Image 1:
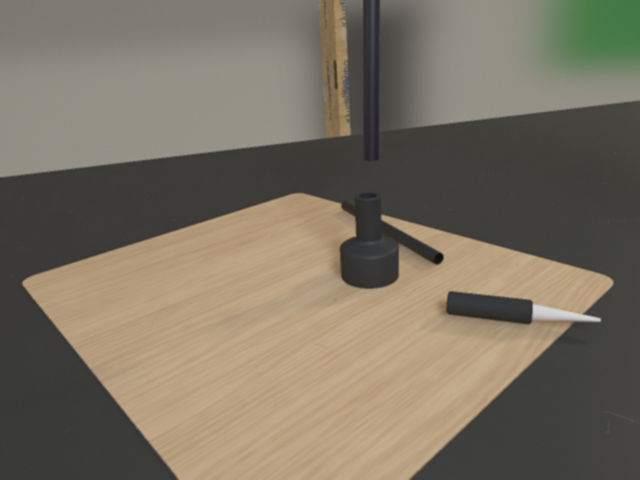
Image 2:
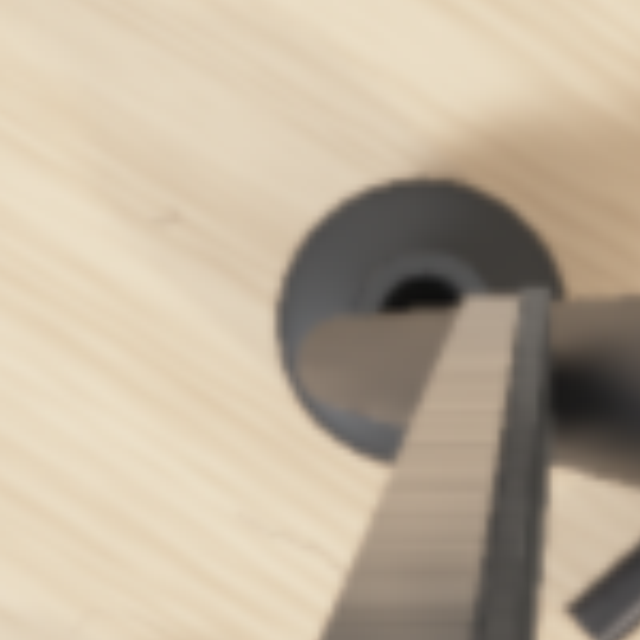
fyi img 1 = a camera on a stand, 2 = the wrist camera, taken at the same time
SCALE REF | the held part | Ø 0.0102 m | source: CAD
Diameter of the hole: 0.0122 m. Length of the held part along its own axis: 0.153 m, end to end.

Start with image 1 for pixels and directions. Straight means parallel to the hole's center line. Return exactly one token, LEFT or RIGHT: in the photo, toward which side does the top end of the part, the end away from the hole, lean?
RIGHT
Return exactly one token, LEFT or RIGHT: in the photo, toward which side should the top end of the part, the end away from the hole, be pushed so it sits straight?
LEFT
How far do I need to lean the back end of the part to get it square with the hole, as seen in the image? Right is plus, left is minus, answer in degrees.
-2°
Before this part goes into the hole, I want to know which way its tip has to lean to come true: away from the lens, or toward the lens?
Away from the lens
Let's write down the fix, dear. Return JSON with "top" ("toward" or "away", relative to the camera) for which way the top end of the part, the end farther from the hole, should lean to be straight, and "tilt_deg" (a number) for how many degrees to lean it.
{"top": "toward", "tilt_deg": 9}
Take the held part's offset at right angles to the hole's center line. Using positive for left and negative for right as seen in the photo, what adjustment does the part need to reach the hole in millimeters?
+2.9 mm
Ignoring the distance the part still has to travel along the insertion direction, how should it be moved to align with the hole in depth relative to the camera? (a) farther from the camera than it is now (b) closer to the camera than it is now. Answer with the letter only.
a
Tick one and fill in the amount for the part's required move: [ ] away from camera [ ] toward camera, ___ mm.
Away from camera, 10.2 mm
